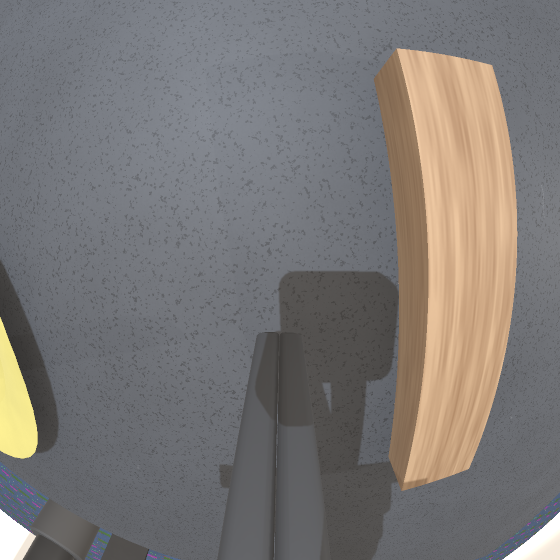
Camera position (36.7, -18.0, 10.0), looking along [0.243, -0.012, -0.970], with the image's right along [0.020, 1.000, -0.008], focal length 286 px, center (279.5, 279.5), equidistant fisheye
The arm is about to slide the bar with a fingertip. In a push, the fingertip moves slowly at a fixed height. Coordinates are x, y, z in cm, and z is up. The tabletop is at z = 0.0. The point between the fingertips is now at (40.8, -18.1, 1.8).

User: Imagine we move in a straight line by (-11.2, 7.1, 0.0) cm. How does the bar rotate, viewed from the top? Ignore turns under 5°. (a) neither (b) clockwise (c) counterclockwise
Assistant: b

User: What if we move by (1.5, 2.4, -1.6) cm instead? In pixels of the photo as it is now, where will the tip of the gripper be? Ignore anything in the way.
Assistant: (340, 356)
